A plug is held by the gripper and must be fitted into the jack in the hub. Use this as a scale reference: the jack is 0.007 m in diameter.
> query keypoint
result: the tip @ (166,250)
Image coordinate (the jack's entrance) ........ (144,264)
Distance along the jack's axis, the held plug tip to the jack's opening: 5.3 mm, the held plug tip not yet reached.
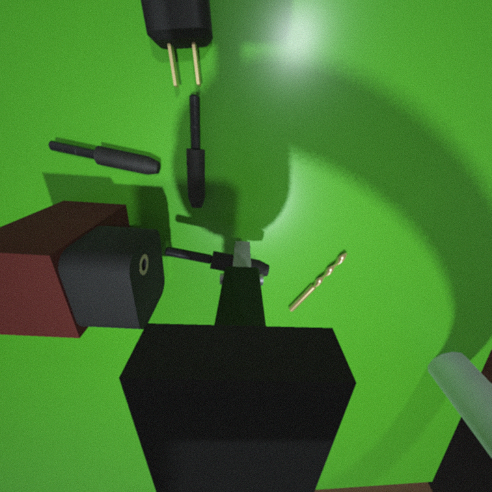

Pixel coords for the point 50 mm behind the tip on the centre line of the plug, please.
(241,265)
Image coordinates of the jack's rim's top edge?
(144,258)
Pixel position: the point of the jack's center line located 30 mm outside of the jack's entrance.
(197,267)
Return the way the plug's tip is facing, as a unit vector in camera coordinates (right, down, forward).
[-0.97, -0.20, -0.10]
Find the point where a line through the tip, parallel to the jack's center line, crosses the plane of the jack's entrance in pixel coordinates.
(157,250)
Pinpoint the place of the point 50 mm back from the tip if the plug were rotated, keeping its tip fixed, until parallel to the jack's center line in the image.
(242,255)
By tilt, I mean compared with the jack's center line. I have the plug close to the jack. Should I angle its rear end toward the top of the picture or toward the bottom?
Top
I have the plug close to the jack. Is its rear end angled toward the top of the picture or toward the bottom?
Bottom
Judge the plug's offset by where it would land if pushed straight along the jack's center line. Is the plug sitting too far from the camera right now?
Yes
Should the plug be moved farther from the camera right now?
No
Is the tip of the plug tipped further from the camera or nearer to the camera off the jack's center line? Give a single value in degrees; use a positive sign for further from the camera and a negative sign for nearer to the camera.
-5
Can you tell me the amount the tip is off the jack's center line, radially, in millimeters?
22 mm
